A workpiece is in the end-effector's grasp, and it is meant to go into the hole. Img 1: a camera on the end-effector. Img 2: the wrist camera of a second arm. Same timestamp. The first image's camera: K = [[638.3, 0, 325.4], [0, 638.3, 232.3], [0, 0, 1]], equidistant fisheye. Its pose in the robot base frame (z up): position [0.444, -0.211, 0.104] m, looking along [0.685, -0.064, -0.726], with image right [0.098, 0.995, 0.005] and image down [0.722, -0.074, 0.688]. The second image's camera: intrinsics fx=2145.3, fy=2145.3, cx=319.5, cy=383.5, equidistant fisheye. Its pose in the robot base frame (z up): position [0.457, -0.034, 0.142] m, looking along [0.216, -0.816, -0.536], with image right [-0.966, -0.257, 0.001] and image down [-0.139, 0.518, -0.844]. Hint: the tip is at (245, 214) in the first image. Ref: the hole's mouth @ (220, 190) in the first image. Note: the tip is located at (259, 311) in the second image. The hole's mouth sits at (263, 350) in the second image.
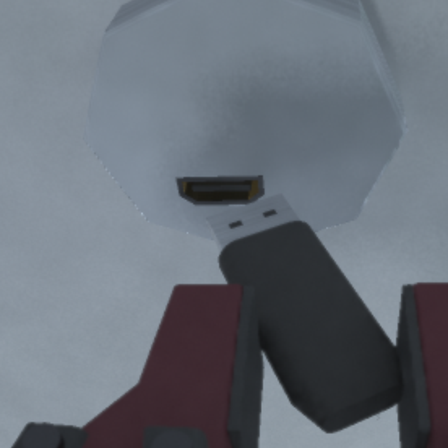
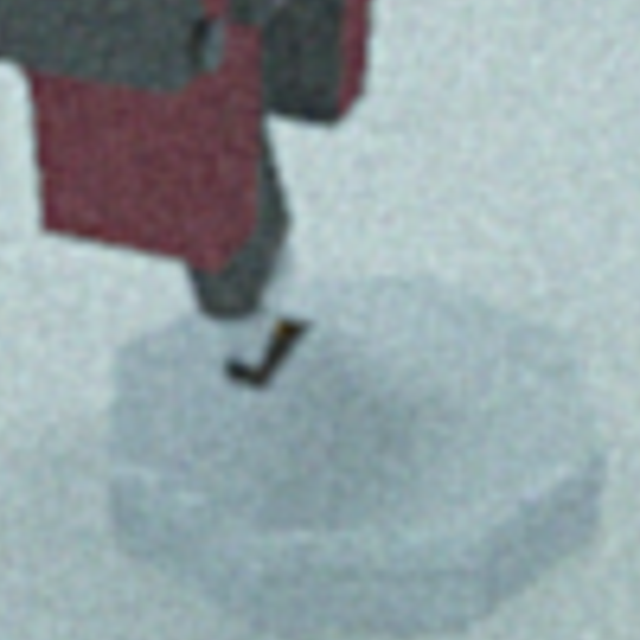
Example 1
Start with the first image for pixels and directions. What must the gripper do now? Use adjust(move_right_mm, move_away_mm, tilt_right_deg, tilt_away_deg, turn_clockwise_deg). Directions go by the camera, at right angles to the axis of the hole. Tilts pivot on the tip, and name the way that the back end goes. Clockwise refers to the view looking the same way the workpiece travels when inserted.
adjust(-5.0, 3.0, -25, 7, 0)
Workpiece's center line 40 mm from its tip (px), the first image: (352, 388)
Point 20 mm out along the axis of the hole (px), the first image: (207, 268)
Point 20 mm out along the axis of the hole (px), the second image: (261, 197)
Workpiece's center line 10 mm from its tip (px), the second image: (244, 259)
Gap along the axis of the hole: 8.6 mm
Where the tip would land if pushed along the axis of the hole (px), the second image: (260, 377)
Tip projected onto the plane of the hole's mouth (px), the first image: (249, 183)

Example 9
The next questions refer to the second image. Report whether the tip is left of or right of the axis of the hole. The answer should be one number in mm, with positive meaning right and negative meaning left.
-0.4
